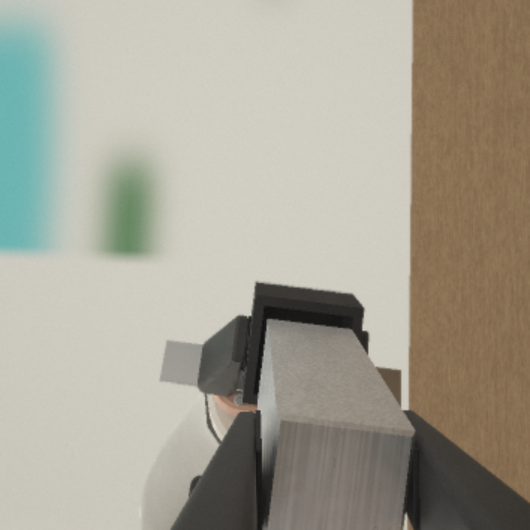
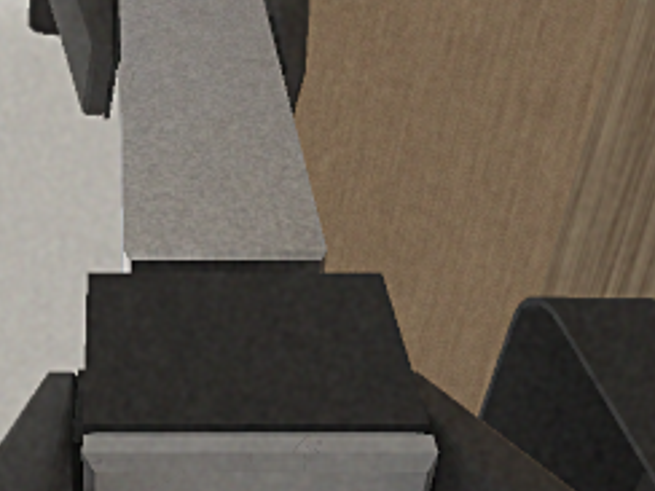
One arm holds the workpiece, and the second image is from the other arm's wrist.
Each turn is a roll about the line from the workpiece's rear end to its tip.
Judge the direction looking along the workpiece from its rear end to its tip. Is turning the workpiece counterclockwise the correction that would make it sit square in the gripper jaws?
Yes

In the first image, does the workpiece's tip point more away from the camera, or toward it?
Away

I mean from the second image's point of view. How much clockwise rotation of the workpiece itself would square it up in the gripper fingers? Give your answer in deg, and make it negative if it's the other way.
8

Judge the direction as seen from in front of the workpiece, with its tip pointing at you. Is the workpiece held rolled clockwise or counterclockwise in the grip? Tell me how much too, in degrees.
Counterclockwise, 8°
